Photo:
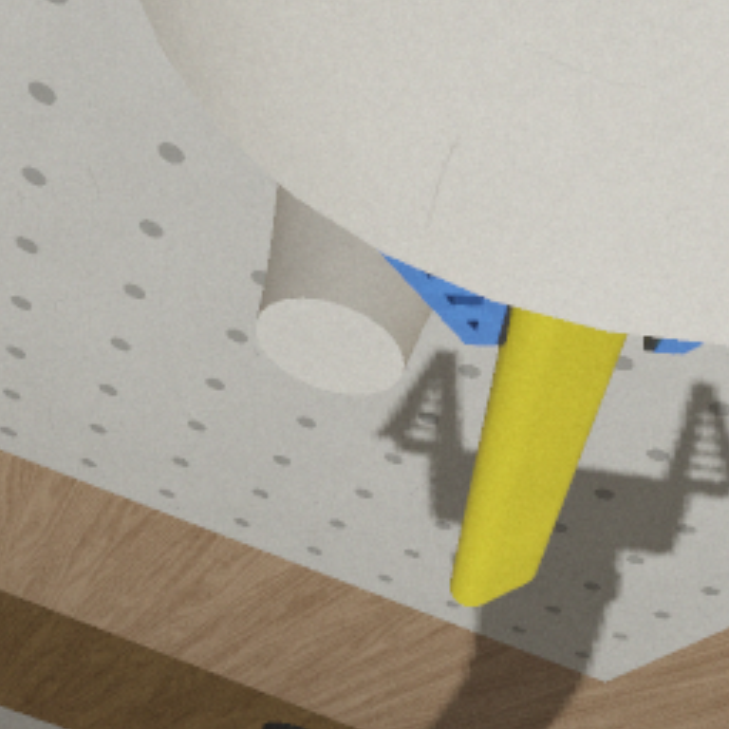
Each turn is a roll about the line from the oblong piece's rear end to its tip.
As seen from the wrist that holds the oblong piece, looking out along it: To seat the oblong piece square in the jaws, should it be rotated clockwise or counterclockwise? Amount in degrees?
Clockwise, 30°

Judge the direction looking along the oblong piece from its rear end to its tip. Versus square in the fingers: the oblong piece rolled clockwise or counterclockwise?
Counterclockwise

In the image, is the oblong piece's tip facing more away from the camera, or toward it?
Away
